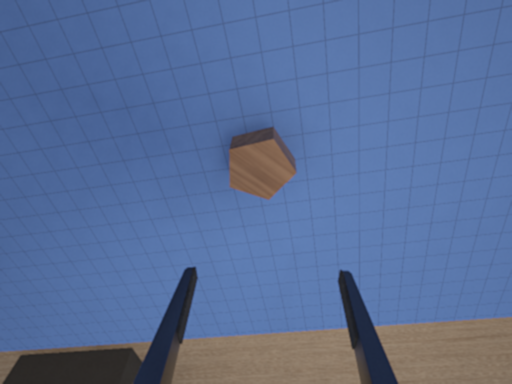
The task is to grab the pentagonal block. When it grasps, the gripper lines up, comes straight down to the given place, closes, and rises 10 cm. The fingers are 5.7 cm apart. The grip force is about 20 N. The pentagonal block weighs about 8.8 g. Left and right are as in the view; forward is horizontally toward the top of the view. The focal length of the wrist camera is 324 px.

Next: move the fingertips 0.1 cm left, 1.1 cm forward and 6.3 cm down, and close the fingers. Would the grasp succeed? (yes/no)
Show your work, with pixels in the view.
Open fingertips: (215, 168) and (320, 169)
Their height above the table: 1.1 cm
Way in: clear.
The fingers overlap it by 0.4 cm from their tips.
Width at the pads: 3.5 cm
Once gripped, the pads press on it head-on.
Weight: about 8.8 g
Center of mass: (259, 163), 0.2 cm horizontally from the middle of where it's gripped
The pads can hold that.
Answer: yes
